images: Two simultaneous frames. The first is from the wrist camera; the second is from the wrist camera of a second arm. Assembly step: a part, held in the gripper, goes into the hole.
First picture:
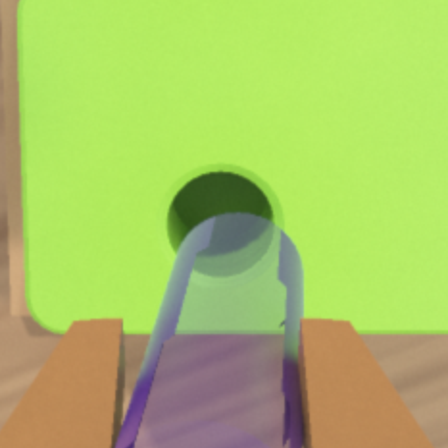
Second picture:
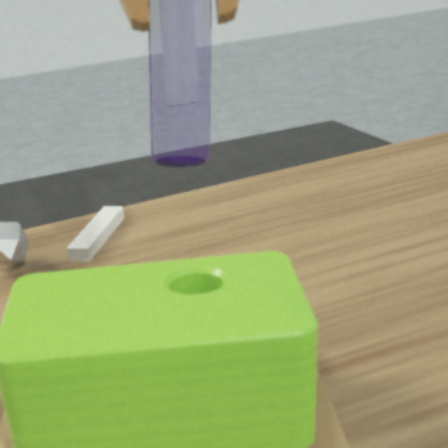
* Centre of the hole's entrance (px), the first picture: (220, 226)
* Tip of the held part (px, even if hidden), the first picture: (238, 272)
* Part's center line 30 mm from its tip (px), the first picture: (217, 407)
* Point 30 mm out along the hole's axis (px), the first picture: (222, 298)
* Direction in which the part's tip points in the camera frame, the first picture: [0.07, -0.25, 0.96]
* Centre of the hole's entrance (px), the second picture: (195, 280)
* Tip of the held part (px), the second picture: (180, 161)
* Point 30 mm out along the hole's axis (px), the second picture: (186, 153)
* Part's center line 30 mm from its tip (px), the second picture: (179, 4)
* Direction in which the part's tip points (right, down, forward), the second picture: [0.02, 0.88, 0.48]
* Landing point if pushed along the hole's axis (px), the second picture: (189, 284)
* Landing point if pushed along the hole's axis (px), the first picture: (233, 207)
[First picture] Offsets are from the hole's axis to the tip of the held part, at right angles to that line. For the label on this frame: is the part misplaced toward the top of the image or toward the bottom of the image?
Top
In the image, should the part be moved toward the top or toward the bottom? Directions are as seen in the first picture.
Bottom
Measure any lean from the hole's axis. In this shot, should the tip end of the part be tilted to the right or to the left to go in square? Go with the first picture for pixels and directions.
It should be tilted to the left.
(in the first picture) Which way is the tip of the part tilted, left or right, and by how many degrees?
Right, 4 degrees
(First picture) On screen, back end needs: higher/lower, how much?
Higher, 4°
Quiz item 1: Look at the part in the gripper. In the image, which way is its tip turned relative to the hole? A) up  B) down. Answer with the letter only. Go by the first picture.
A
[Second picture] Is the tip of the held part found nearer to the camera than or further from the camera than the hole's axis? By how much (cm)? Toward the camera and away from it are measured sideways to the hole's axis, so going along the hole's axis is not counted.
Nearer, 0.24 cm
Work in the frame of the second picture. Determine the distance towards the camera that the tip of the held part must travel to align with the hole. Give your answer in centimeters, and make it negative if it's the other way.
-0.24
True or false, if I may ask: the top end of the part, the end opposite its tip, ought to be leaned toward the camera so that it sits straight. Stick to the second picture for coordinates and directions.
True
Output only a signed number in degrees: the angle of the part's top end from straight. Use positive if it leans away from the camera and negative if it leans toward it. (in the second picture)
4
